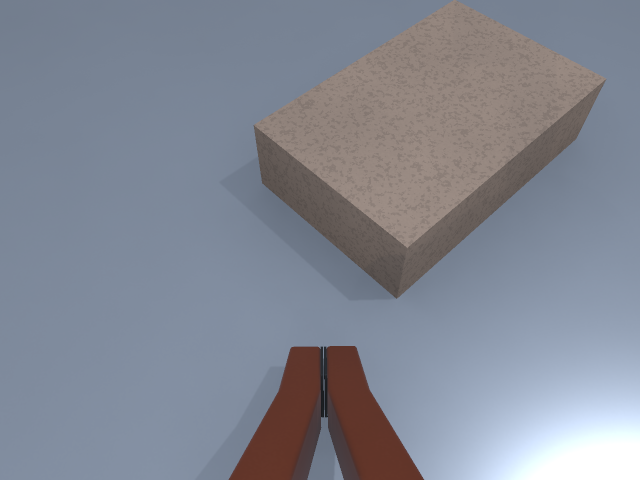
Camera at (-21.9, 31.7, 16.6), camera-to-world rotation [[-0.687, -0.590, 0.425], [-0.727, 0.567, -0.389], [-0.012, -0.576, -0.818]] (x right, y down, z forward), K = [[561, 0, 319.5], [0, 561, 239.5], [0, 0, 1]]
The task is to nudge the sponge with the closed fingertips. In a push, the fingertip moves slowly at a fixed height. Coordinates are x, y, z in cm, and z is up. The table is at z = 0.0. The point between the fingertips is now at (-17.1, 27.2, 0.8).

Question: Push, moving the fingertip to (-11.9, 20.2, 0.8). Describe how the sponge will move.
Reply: It slides, and turns clockwise by about 15° (seen from above).
